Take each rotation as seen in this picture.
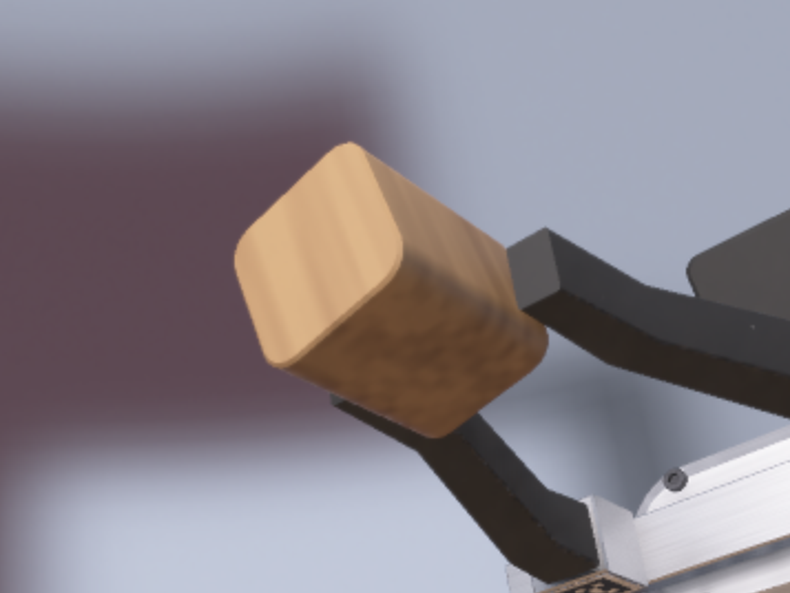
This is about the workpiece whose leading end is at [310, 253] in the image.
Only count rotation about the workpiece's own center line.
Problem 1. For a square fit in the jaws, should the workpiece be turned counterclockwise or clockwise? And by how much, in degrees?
Clockwise, 13°
